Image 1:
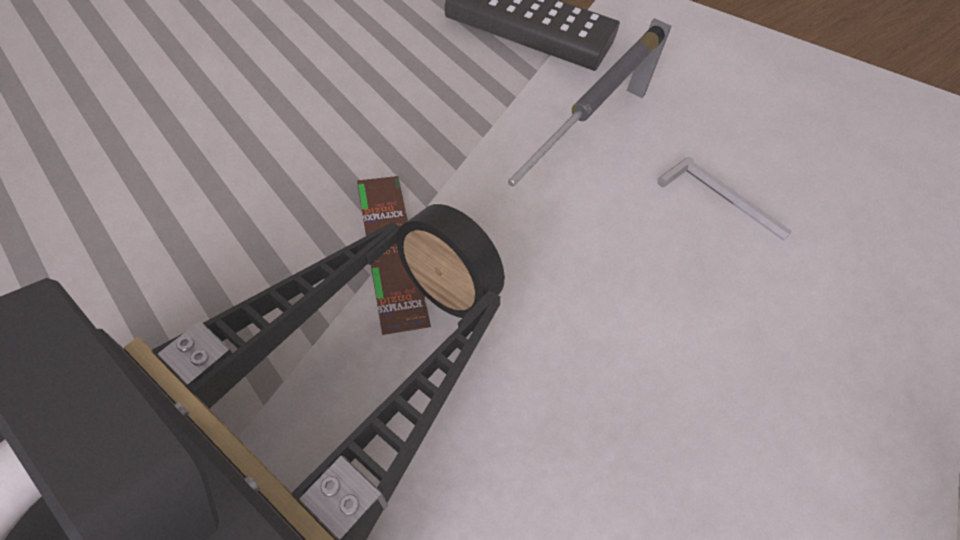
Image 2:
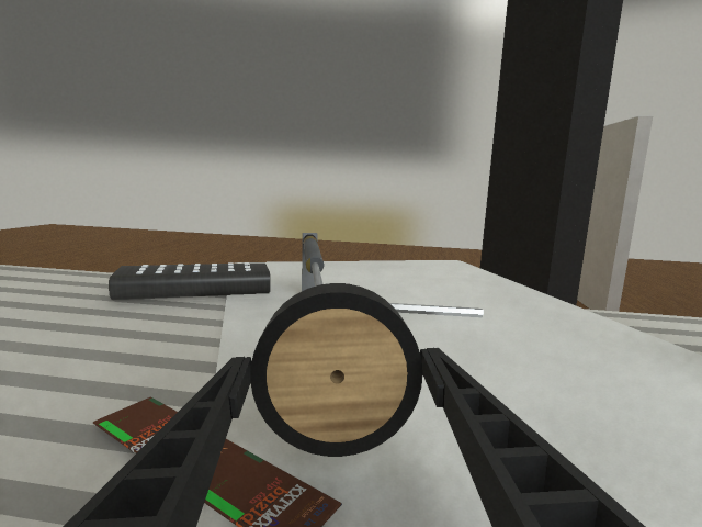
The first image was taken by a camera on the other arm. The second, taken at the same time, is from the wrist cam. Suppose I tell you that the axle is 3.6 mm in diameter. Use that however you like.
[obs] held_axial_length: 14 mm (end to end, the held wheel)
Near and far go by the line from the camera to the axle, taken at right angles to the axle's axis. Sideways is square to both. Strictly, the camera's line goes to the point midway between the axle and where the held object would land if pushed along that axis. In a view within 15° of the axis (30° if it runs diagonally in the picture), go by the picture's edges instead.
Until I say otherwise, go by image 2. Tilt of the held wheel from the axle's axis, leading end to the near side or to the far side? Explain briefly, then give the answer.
If it were straight, the held wheel would be seen about 25° from end-on
It's seen about 21° from end-on
Its tail end leans 25 - 21 = 4° to the near side, so its leading end points to the far side
Answer: far side
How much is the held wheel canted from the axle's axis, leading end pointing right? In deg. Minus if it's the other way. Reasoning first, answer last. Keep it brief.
Leading end at [336, 357]
10 mm back along its center line: [337, 371]
If it were straight, that would be at [340, 373]
The difference has a component of 2.5 px left
At about 3.72 px/mm, that's 2.5 / 3.72 = 0.7 mm
Its tail end leans asin(0.7 / 10) = 4° that way, so its leading end points right
Answer: 4
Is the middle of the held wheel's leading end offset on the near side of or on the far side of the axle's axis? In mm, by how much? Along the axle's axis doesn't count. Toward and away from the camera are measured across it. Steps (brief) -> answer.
Image 2: leading end at [336, 357], axle at [321, 297]
Image 1: leading end at [461, 252], axle at [510, 183]
Let g be the gap along the axis, d the offset away from image 2's camera, and s the offset to the right in image 2
s ≈ 0.7 mm
In image 2 it looks 18.2 mm out along the axis: 0.29 g + 0.96 d - 0.01 s = 18.2
In image 1 it looks 32.9 mm out along the axis: 0.78 g + 0.51 d - 0.37 s = 32.9
Solving: g = 37.5 mm, d = 7.6 mm
Answer: far side, 7.6 mm
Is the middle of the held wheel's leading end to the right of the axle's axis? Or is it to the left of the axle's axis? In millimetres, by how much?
right, 0.7 mm
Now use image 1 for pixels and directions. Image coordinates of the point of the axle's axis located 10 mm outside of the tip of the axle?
[497, 197]
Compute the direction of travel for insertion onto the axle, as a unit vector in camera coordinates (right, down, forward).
[0.58, -0.64, 0.51]
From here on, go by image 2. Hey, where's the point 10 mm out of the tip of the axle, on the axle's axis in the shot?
[323, 305]
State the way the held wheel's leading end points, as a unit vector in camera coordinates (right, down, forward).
[-0.05, -0.14, 0.99]
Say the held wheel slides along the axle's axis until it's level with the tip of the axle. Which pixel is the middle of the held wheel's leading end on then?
[327, 316]
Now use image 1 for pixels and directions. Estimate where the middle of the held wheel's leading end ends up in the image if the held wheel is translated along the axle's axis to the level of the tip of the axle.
[513, 197]
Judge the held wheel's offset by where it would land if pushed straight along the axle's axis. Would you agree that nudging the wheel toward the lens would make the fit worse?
No
